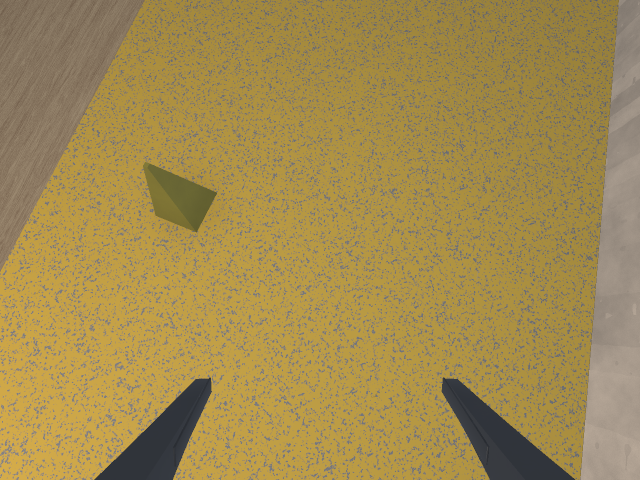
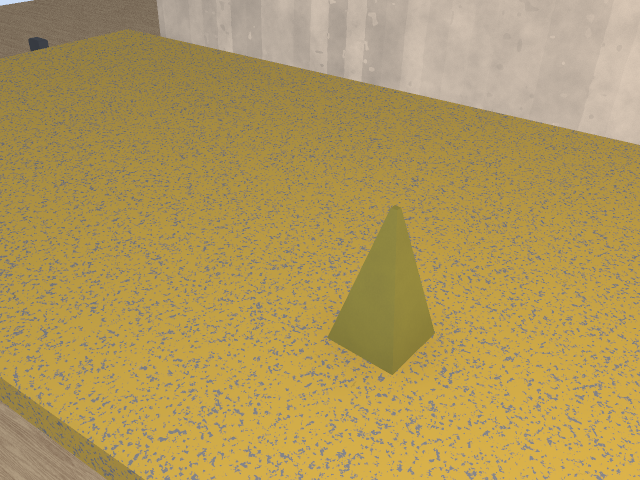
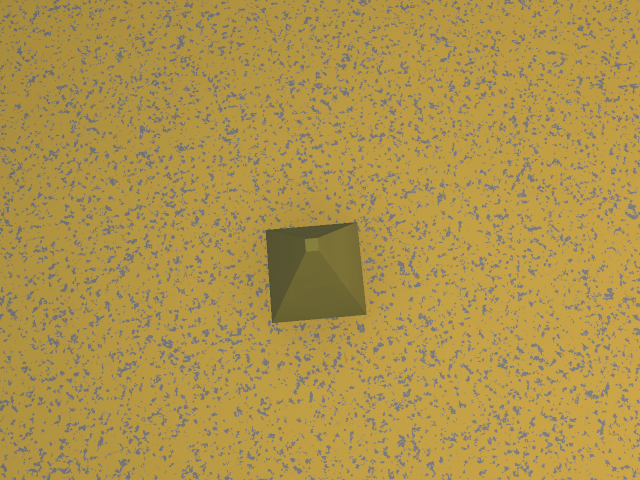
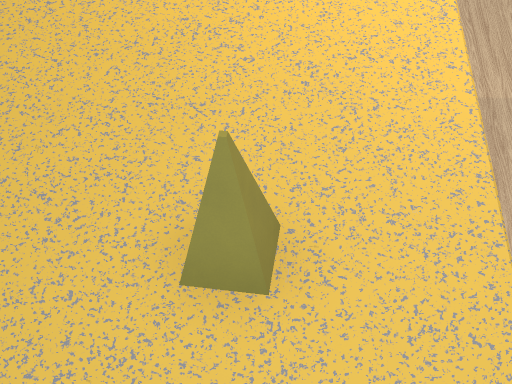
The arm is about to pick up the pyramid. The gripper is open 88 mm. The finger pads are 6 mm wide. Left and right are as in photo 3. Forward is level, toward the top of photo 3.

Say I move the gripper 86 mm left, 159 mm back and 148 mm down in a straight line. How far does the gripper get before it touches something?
About 212 mm
